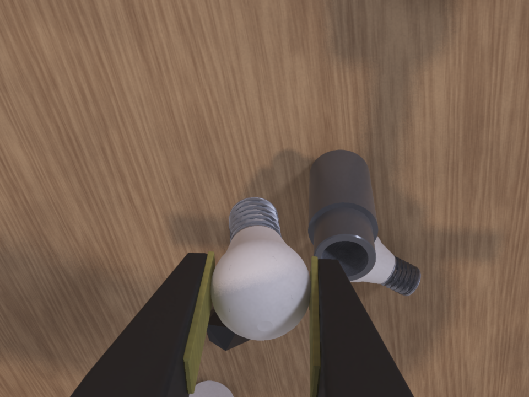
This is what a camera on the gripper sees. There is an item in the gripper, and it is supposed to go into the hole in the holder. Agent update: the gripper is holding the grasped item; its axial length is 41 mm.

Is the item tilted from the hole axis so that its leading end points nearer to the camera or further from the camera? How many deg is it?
0°

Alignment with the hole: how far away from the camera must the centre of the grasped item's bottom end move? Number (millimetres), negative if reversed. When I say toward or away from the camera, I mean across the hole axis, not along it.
25.4

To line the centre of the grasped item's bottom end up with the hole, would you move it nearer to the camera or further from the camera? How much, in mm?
further, 25.4 mm

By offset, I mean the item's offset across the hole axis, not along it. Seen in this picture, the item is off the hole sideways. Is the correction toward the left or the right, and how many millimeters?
Toward the right, 28.0 mm

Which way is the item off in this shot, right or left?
It's off to the left.

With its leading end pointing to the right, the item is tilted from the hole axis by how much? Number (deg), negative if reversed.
-9

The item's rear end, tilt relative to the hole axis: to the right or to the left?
right

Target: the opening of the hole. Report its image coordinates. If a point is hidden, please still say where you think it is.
[344, 259]

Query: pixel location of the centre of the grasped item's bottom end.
[253, 215]

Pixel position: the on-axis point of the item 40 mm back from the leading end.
[264, 323]

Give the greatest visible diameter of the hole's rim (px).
47 px

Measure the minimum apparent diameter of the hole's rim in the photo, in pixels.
36 px

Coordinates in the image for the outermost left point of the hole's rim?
[321, 258]

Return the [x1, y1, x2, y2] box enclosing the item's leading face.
[229, 196, 276, 234]

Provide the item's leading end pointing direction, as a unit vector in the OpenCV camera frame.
[-0.08, -0.55, 0.83]

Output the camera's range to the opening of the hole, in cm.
17.4 cm

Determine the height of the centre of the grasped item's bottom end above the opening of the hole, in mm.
13.0 mm

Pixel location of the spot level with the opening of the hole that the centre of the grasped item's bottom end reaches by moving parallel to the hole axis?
[257, 190]

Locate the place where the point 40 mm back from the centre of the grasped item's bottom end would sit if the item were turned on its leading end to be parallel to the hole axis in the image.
[234, 323]
